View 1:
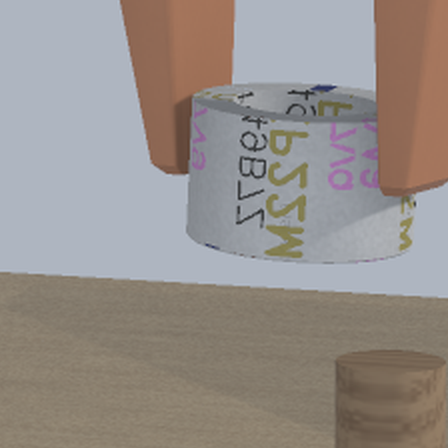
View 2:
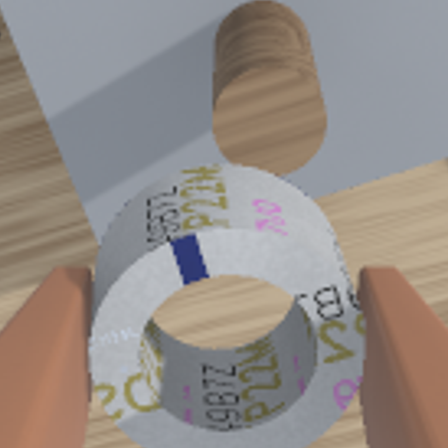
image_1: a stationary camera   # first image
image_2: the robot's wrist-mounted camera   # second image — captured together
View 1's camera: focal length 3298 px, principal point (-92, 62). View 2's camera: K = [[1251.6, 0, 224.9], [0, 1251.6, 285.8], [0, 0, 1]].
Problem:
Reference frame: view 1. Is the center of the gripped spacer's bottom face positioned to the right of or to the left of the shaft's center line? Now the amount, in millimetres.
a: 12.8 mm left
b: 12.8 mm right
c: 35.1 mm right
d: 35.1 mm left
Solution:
a

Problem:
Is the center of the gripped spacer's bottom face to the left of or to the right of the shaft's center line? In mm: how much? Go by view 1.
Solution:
Left, 12.8 mm

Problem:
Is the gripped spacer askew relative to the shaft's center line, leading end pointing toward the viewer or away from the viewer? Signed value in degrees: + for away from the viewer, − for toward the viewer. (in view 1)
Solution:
2

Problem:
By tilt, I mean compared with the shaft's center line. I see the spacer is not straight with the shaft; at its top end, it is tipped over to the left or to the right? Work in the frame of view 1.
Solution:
It is tipped to the right.

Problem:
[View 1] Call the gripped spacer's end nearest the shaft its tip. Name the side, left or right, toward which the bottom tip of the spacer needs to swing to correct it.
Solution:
right

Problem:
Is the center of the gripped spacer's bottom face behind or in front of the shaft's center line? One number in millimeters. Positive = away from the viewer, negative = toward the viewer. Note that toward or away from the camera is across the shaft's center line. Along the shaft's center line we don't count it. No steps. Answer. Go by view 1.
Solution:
-9.0

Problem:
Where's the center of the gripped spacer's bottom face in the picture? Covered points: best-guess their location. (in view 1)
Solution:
(299, 238)

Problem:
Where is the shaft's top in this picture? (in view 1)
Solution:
(390, 361)

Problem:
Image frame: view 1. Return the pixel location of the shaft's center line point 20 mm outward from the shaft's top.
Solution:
(392, 220)

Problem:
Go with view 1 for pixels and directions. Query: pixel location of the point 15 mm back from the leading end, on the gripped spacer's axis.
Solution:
(304, 131)

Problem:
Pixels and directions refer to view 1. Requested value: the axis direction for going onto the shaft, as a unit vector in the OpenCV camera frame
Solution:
[0.01, 0.99, 0.12]

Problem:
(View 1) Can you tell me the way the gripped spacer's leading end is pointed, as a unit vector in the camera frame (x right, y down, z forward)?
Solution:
[-0.03, 0.99, 0.16]

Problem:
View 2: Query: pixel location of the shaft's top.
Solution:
(269, 123)

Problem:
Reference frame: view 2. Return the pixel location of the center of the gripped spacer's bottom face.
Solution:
(219, 279)

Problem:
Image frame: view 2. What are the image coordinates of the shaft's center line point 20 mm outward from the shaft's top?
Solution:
(274, 177)

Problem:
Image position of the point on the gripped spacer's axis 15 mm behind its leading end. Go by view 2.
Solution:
(226, 337)

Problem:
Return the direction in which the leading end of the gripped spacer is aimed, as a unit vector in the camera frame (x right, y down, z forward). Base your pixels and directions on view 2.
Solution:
[-0.06, -0.45, 0.89]

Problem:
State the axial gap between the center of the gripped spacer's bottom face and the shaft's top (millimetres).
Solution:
18.8 mm

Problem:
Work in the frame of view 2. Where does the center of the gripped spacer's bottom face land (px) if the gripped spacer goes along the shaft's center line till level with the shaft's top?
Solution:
(219, 220)

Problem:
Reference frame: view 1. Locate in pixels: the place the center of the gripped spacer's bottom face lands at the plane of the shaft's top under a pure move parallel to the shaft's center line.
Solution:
(298, 372)

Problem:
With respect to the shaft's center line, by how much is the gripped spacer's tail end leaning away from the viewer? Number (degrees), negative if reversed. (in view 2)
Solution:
1
